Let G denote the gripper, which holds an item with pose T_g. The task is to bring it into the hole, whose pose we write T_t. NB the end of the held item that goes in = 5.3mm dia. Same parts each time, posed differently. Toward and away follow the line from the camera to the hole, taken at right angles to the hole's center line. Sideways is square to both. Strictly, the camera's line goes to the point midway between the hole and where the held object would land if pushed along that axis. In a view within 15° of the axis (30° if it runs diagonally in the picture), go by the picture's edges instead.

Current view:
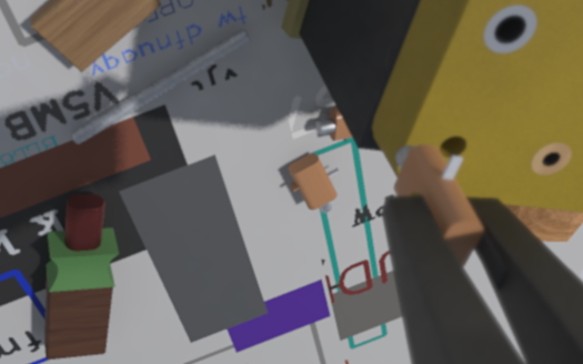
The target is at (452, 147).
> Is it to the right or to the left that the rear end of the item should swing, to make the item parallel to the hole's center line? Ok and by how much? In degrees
3 degrees right
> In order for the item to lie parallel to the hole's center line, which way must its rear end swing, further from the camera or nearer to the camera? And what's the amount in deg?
2 degrees further
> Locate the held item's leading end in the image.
(408, 155)
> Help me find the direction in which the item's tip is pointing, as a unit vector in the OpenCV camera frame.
[0.00, -0.55, 0.84]

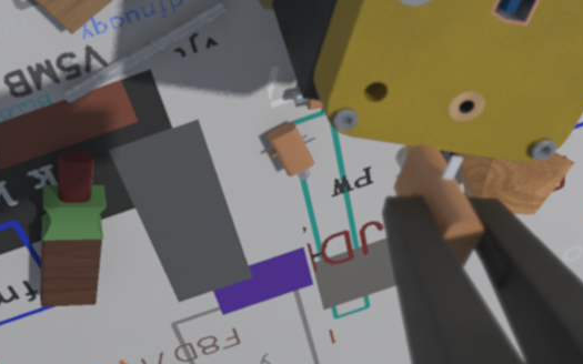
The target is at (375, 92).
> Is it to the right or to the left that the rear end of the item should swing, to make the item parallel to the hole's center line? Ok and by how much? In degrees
0 degrees
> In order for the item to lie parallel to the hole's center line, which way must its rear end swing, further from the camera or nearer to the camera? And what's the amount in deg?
0 degrees
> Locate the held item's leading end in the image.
(408, 155)
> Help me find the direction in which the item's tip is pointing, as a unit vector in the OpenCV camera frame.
[0.00, -0.55, 0.84]

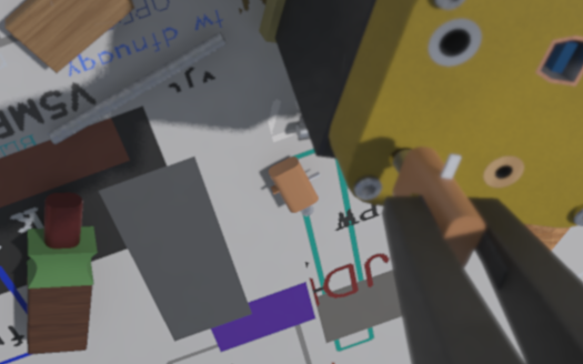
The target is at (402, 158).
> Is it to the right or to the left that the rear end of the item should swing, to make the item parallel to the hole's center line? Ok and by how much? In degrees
2 degrees left
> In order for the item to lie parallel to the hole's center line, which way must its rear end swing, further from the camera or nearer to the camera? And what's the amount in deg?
4 degrees further
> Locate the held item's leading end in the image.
(405, 160)
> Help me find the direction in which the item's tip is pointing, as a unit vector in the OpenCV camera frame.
[-0.02, -0.49, 0.87]
